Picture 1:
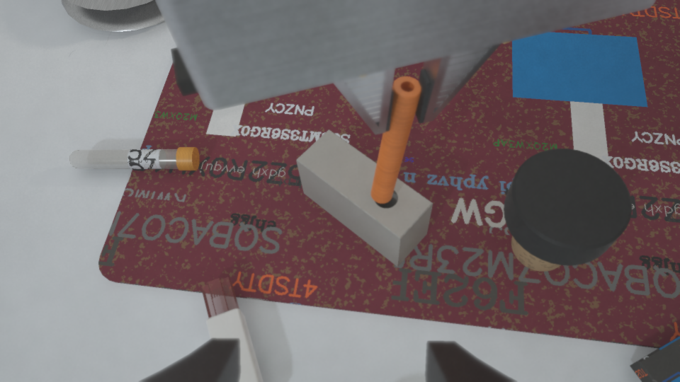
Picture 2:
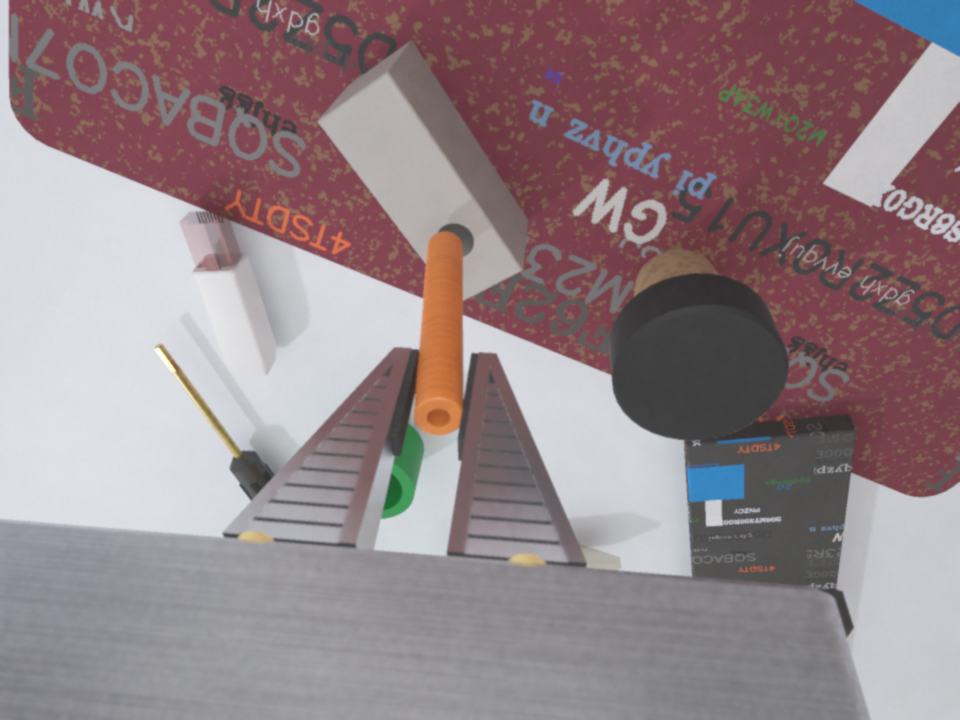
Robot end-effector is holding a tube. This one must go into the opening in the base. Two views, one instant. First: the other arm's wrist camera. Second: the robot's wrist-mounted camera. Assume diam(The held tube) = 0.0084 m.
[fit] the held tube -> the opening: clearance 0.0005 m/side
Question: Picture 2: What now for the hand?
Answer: Swing the tube's tail end 7 deg left, pivoting on its tip. Shift the tube 1.8 mm right. Then push it straight in.
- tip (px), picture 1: (381, 194)
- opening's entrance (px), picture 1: (386, 197)
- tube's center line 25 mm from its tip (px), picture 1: (390, 157)
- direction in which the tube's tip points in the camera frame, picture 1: [-0.06, 0.52, 0.85]
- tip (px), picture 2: (445, 247)
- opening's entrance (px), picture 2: (454, 241)
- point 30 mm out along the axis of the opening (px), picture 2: (437, 306)
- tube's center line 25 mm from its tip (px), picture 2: (443, 303)
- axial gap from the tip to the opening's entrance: 3.8 mm
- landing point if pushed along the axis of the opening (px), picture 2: (447, 240)
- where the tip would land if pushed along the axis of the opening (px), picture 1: (381, 198)
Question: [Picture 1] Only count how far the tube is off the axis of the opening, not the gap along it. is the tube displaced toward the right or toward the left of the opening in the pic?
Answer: toward the left
